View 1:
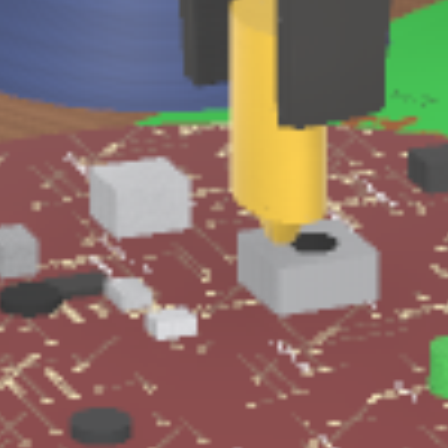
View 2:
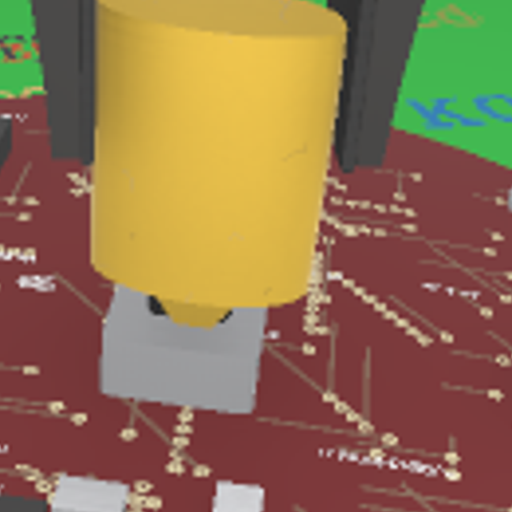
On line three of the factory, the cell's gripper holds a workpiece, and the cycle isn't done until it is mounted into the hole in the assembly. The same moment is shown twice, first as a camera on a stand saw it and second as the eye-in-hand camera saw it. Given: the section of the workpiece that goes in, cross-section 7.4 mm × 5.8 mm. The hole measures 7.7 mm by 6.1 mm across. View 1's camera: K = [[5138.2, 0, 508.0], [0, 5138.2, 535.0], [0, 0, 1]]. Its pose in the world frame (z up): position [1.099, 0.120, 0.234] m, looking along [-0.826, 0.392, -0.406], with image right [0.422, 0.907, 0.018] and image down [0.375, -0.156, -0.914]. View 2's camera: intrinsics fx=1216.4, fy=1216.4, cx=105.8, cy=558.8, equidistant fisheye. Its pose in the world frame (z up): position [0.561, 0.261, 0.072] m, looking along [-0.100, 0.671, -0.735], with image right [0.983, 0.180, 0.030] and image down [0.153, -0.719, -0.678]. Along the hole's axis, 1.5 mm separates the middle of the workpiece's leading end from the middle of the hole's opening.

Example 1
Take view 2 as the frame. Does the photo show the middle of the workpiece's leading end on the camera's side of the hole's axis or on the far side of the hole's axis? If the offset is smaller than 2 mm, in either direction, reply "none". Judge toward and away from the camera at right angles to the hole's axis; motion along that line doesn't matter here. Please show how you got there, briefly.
View 2: tip at (194, 319), hole at (189, 304)
View 1: tip at (278, 238), hole at (307, 242)
Let g be the gap along the axis, d the offset away from view 2's camera, and s the offset to the right in view 2
s ≈ 0.5 mm
In view 2 it looks -1.3 mm out along the axis: 0.82 g + 0.57 d = -1.3
In view 1 it looks -3.6 mm across the axis (right is positive): 0.89 d + 0.46 s = -3.6
Solving: g = 1.4 mm, d = -4.3 mm
Answer: Camera's side
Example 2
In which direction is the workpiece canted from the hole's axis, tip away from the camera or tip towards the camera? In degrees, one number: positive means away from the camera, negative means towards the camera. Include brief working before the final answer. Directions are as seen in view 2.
If it were straight, the workpiece would be seen about 54° from end-on
It's seen about 54° from end-on
Its top leans 54 - 54 = 0°
Answer: 0
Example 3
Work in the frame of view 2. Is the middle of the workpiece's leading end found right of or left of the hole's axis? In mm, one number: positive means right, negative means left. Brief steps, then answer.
Tip at (194, 319), hole at (189, 304)
Gap along the axis ≈ 1.5 mm
Pushed straight in, it lands at (193, 332)
Its miss has a component of 5.9 px right
Scale that way ≈ 11.39 px/mm
Offset = 5.9 / 11.39 = 0.5 mm
Answer: +0.5
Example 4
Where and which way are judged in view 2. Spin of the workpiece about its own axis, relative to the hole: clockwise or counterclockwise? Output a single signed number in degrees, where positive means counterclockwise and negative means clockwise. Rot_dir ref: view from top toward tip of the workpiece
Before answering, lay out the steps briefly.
Across its tip, its midline runs from (172, 315) to (216, 322)
Matched to the hole, that would run from (172, 316) to (216, 322)
So it's rolled about 2° clockwise
Answer: -2
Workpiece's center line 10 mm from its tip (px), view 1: (278, 161)
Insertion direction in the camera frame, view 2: [-0.03, 0.68, 0.73]
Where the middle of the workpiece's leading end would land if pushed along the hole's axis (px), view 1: (278, 249)
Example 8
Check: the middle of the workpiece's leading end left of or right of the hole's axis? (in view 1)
Left
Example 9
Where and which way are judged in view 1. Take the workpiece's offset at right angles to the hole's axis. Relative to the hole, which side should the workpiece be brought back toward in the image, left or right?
Right
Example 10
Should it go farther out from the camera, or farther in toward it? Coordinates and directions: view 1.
Farther out from the camera, 2.4 mm.
